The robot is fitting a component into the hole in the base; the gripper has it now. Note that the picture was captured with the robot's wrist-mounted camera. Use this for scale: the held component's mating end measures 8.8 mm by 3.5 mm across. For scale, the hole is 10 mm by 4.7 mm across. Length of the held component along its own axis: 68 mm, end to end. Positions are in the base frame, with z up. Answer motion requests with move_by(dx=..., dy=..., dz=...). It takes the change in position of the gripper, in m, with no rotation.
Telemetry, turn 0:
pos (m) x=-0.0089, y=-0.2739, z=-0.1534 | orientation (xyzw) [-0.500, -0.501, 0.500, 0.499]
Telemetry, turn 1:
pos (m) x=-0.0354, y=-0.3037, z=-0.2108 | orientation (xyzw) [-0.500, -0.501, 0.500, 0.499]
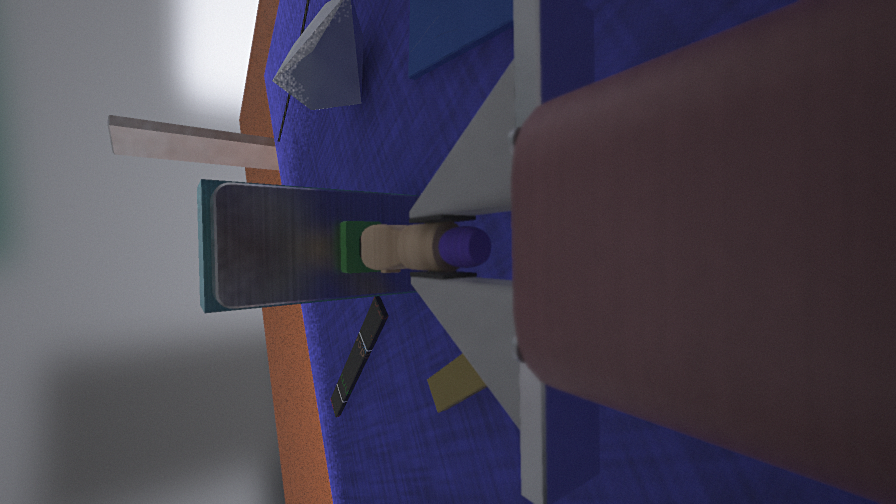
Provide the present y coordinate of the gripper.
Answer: -0.3037
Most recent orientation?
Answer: [-0.500, -0.501, 0.500, 0.499]
